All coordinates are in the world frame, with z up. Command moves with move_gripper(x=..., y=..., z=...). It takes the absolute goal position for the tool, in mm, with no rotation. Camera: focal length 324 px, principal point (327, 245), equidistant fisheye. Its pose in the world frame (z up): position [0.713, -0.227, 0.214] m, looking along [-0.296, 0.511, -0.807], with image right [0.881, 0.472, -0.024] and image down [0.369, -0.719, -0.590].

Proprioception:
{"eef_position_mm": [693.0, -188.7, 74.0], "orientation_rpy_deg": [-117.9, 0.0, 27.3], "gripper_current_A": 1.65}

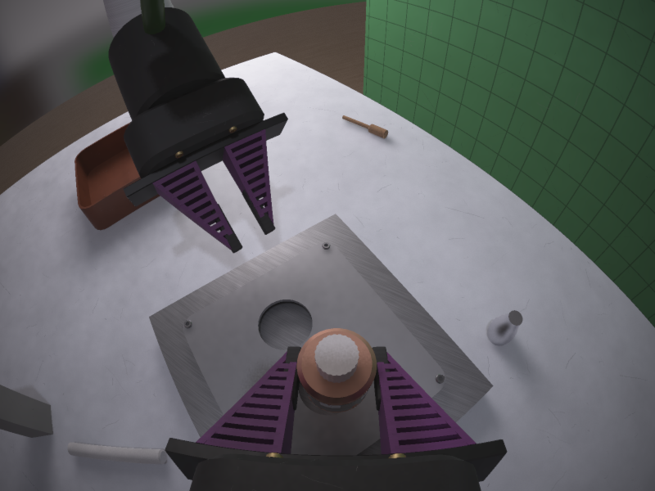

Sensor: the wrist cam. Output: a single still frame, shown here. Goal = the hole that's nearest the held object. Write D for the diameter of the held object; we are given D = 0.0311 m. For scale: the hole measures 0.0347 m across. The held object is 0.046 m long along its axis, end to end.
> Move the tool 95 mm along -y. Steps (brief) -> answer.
Now at [693.0, -188.7, 74.0]
Move by [0.0, -95.0, 0.0]
x: 693.0 + 0.0 = 693.0
y: -188.7 - 95.0 = -283.7
z: 74.0 + 0.0 = 74.0
So: move_gripper(x=693.0, y=-283.7, z=74.0)
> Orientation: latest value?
[-117.9, 0.0, 27.3]
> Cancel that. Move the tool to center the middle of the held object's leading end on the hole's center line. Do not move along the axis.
move_gripper(x=686.9, y=-187.2, z=74.0)
